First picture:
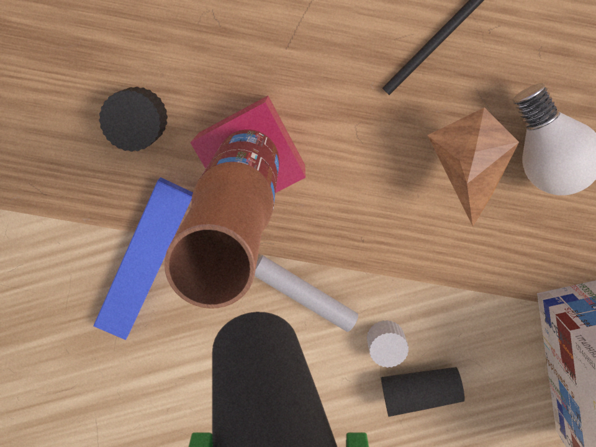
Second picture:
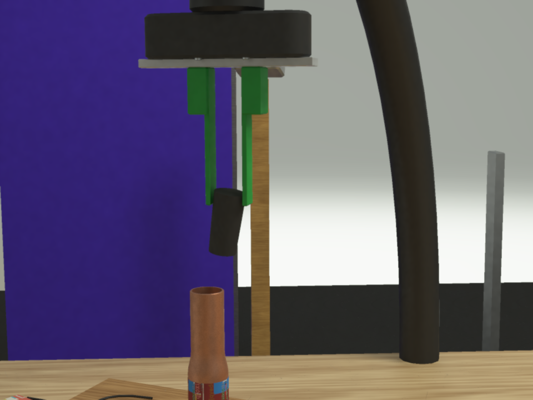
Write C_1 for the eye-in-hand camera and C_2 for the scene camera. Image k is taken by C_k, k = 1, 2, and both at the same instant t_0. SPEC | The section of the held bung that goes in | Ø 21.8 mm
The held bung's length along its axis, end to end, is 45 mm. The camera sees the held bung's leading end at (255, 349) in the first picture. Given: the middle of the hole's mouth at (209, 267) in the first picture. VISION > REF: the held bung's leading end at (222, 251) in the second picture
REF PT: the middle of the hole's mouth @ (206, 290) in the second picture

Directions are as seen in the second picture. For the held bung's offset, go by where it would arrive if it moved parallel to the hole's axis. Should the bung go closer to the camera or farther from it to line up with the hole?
Farther
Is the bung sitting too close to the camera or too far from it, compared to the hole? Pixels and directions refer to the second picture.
Too close
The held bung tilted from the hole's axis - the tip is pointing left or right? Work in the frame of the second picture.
left
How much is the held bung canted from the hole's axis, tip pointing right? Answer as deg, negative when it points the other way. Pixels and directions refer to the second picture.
-7.8
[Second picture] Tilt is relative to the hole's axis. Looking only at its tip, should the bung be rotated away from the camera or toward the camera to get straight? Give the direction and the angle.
Toward the camera, 6.9°
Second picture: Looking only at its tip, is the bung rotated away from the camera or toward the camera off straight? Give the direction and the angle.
Away from the camera, 6.9°
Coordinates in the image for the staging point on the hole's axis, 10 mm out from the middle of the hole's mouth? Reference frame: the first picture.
(204, 282)
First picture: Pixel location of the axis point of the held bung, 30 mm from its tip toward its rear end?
(271, 439)
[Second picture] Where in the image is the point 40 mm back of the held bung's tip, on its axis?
(229, 198)
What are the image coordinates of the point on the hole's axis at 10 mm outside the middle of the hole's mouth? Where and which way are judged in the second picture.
(206, 277)
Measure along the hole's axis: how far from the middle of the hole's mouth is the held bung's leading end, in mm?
31.0 mm
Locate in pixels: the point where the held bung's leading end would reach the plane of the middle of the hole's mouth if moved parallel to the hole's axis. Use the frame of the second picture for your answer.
(222, 293)
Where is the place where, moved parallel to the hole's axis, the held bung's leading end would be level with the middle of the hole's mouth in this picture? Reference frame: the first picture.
(262, 293)
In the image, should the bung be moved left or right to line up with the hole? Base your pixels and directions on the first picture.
Left
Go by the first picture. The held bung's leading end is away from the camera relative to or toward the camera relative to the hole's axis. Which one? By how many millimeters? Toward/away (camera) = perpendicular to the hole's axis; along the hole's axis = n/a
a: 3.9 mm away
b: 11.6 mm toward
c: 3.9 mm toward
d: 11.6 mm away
a
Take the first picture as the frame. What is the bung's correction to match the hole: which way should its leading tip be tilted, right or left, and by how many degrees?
Right, 10.2 degrees
